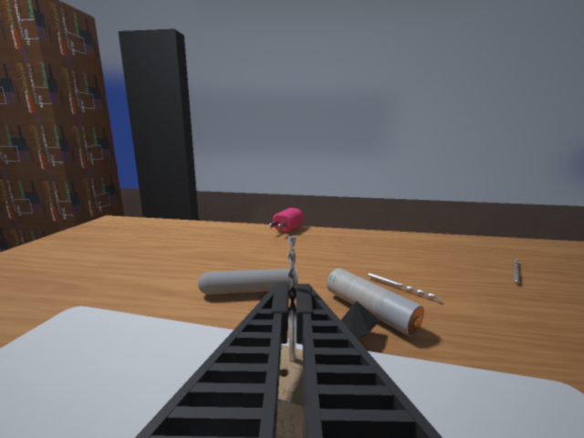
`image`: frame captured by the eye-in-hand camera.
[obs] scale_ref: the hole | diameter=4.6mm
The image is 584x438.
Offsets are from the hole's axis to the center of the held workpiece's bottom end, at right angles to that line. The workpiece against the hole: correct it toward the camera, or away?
toward the camera

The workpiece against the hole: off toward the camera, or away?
away

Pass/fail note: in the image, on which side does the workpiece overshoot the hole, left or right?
Right

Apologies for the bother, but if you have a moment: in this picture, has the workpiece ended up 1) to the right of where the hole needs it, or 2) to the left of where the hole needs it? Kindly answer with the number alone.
1
